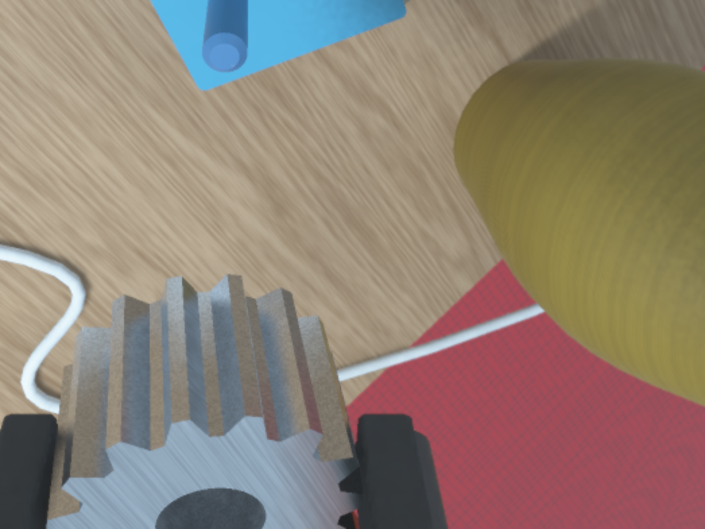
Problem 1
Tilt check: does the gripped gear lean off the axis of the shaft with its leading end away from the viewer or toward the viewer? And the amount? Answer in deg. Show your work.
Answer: Leading end at (200, 373)
20 mm back along its center line: (210, 516)
If it were straight, that would be at (189, 517)
The difference has a component of 1.0 px toward the viewer
At about 4.93 px/mm, that's 1.0 / 4.93 = 0.2 mm
Its back end leans asin(0.2 / 20) = 1° that way, so its leading end points away from the viewer
Answer: 1° away

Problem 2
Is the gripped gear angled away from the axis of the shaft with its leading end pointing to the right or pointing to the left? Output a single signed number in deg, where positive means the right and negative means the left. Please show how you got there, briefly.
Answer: Leading end at (200, 373)
20 mm back along its center line: (210, 516)
If it were straight, that would be at (189, 517)
The difference has a component of 20.6 px to the right
At about 8.31 px/mm, that's 20.6 / 8.31 = 2.5 mm
Its back end leans asin(2.5 / 20) = 7° that way, so its leading end points to the left
Answer: -7

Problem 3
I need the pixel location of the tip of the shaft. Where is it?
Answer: (224, 56)

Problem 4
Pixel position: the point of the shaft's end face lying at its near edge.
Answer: (225, 43)

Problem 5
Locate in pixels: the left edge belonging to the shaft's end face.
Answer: (209, 55)

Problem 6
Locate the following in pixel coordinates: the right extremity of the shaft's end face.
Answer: (239, 57)

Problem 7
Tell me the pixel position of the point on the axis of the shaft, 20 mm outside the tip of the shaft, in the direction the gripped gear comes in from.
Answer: (221, 101)

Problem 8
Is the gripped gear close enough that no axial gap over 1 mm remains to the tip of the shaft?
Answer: no

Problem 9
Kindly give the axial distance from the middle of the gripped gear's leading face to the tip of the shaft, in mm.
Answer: 90.2

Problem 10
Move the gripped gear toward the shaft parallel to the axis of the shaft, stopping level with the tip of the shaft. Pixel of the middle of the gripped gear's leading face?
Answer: (222, 56)
